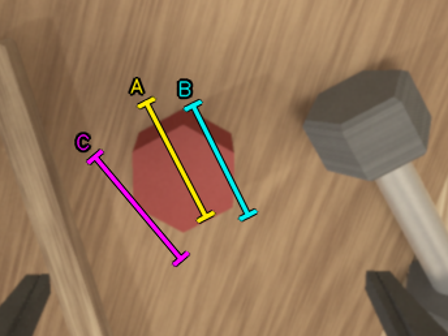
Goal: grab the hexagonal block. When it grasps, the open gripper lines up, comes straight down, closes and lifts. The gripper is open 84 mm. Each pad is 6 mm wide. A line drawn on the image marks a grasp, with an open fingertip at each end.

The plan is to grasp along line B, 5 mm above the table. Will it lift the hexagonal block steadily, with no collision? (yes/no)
no
